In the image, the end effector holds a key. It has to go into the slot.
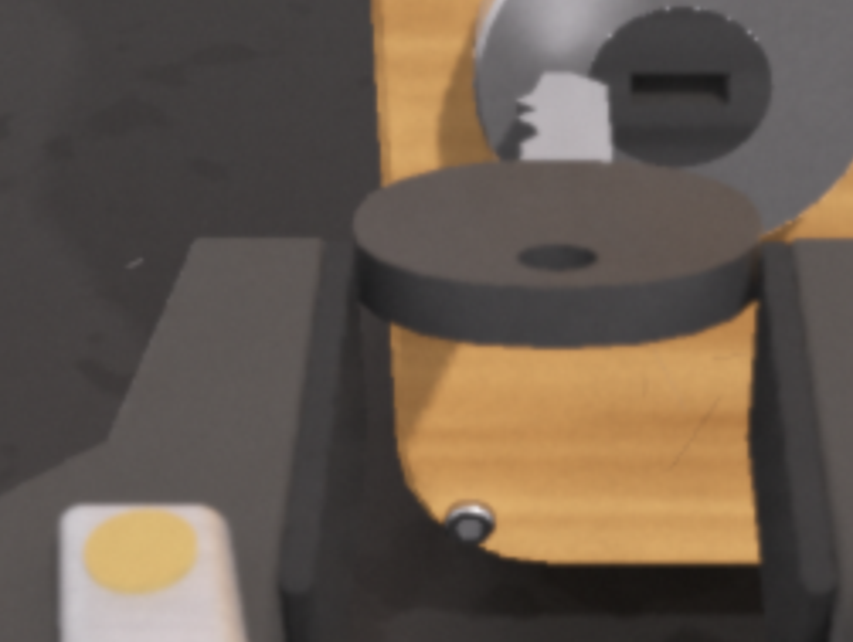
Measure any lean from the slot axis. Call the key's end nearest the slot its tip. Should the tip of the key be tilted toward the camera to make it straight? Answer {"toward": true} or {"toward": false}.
{"toward": true}

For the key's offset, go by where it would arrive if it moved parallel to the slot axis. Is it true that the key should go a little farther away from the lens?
Yes

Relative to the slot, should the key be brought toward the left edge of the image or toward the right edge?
It should be brought toward the right edge.

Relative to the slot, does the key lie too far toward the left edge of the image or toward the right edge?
It lies too far toward the left edge.

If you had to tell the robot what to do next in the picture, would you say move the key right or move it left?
I'd say move it right.
